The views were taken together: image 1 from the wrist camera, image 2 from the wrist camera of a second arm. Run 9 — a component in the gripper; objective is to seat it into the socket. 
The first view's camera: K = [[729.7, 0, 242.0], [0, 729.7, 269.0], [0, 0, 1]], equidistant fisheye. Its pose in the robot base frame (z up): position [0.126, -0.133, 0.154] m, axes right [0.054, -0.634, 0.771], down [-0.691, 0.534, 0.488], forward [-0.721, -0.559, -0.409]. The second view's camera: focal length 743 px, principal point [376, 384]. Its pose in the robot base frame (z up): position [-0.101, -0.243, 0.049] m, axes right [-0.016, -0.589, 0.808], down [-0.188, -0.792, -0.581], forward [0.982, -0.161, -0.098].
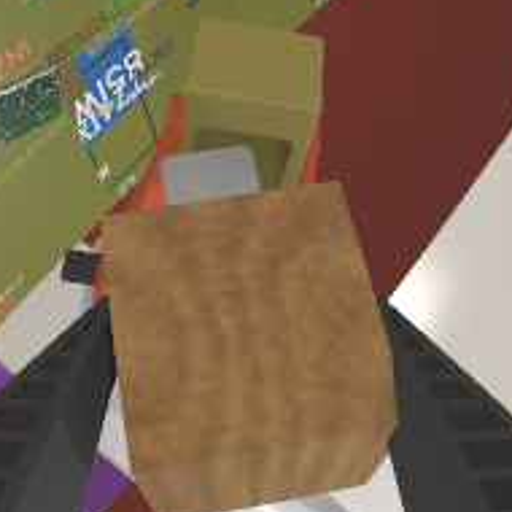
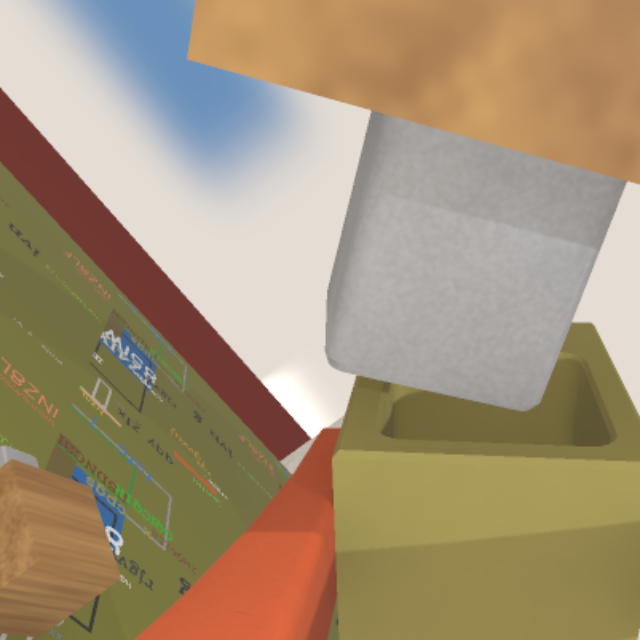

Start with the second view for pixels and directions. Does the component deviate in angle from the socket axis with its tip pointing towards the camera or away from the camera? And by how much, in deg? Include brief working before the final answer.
If it were straight, the component would be seen about 68° from end-on
It's seen about 70° from end-on
Its rear end leans 70 - 68 = 2° away from the camera, so its tip points towards the camera
=> Towards, 2°
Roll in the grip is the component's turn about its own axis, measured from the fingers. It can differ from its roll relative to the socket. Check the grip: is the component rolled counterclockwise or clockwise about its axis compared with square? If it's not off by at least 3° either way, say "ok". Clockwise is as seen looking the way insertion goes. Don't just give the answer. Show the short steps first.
Across its tip, its midline runs from [328, 329] to [511, 370]
Square in the fingers, that would run from [328, 329] to [511, 370]
So it's rolled about 0°
=> ok
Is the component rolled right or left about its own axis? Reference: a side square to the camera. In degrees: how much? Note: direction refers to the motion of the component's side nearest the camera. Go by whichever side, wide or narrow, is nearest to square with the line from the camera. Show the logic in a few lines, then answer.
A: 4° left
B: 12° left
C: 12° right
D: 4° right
Across its tip, its midline runs from [328, 329] to [511, 370]
Square to the camera, that would run from [331, 322] to [513, 378]
So it's rolled about 12° right
=> C
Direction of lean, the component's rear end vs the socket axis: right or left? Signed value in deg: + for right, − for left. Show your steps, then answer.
Tip at [421, 350]
30 mm back along its center line: [497, 106]
If it were straight, that would be at [426, 96]
The difference has a component of 71.6 px right
At about 9.12 px/mm, that's 71.6 / 9.12 = 7.9 mm
Its rear end leans asin(7.9 / 30) = 15° that way, so its tip points left
=> 15
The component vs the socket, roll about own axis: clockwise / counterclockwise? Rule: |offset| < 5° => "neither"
Counterclockwise
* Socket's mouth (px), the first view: [239, 163]
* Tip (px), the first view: [206, 176]
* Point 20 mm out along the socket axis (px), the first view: [233, 219]
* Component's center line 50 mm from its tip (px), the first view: [238, 332]
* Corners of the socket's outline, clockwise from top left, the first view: [198, 127], [293, 142], [276, 197], [190, 183]
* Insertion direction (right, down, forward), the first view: [0.08, -0.86, 0.50]
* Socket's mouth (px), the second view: [490, 390]
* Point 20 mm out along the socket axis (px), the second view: [499, 237]
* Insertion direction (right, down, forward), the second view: [0.01, 0.91, 0.42]
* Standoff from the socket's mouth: 5.8 mm
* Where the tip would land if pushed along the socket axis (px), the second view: [421, 391]
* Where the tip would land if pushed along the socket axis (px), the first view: [209, 161]
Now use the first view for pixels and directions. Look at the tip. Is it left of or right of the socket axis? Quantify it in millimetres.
Left, 9.0 mm
